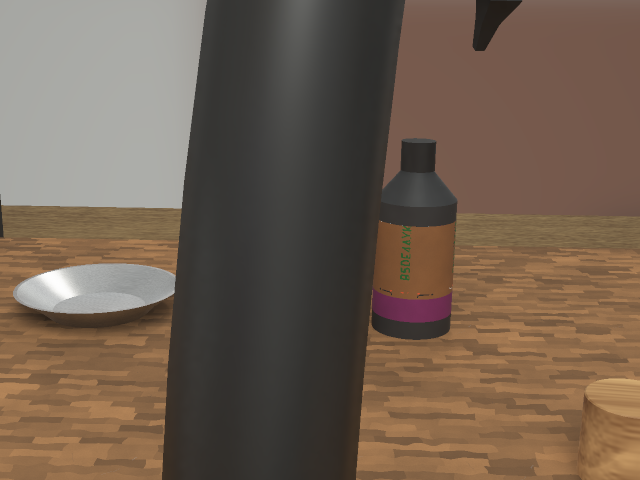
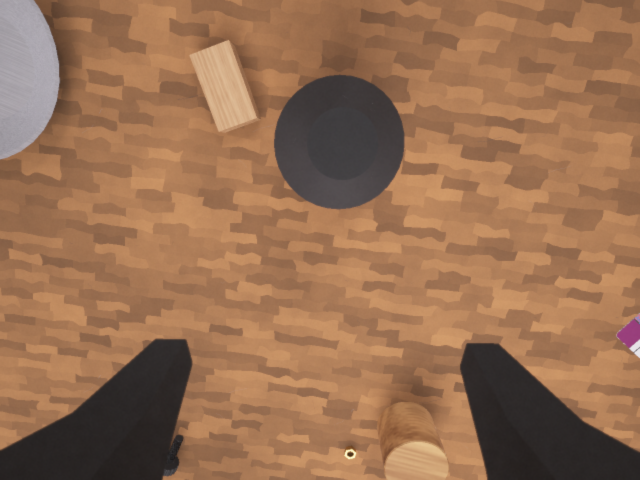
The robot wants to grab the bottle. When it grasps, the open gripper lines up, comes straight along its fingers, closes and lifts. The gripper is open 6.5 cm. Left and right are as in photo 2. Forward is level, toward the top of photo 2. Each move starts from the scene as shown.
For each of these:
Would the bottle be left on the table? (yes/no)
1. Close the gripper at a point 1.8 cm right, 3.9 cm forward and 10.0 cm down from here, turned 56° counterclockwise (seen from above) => yes
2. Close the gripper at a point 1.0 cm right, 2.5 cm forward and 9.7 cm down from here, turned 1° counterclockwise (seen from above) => yes
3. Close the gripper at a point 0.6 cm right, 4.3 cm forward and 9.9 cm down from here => no
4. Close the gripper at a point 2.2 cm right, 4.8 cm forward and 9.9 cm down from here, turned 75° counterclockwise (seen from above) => yes
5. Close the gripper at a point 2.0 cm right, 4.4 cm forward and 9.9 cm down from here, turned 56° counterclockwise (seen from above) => yes
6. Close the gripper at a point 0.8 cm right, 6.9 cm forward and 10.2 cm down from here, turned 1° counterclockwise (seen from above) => no
